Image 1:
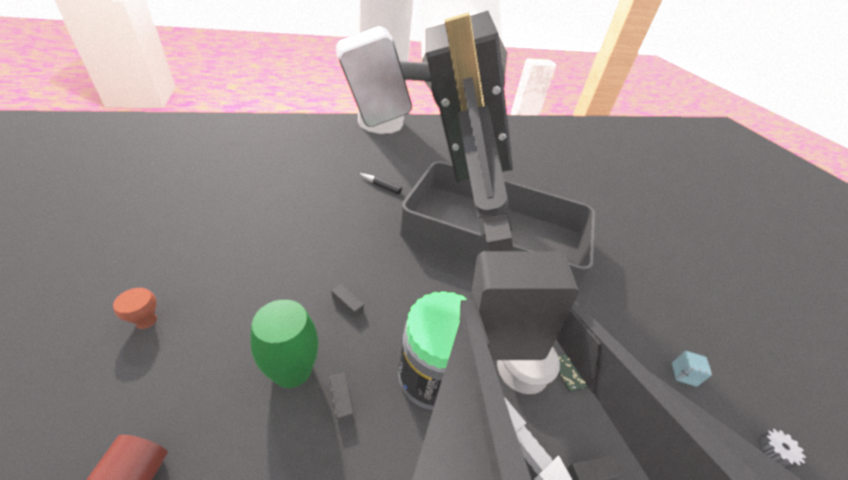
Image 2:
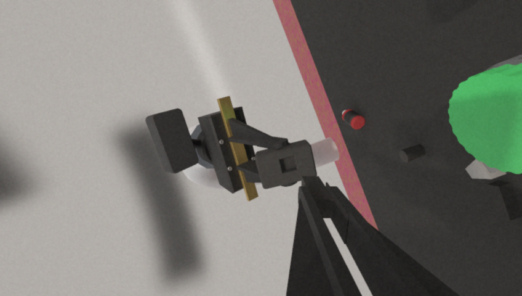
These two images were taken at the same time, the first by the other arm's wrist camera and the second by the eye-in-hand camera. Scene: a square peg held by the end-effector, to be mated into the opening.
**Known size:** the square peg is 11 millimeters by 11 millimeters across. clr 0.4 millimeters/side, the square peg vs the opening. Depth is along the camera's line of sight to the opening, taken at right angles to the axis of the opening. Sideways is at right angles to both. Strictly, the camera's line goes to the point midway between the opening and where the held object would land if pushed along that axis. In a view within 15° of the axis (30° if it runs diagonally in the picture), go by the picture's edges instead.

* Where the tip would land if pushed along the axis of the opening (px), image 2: [301, 167]
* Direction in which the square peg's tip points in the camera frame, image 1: [0.00, 0.71, -0.70]
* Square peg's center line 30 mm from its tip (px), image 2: [321, 206]

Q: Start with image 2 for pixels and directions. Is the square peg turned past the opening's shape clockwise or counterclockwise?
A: clockwise

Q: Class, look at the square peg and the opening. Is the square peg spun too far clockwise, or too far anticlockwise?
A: clockwise
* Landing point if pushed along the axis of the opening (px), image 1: [512, 308]

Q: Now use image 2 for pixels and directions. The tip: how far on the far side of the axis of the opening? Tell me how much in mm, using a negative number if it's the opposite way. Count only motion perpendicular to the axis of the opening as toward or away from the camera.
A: 6.2
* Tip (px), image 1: [500, 248]
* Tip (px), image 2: [309, 183]
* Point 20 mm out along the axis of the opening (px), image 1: [497, 254]
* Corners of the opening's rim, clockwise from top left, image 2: [279, 159], [294, 156], [297, 169], [282, 173]
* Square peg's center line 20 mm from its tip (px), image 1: [494, 218]
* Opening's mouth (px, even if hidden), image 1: [504, 293]
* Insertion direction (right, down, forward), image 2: [0.00, -0.25, 0.97]
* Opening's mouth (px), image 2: [288, 164]

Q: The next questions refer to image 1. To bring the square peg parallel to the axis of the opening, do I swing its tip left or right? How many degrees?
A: 0.0°
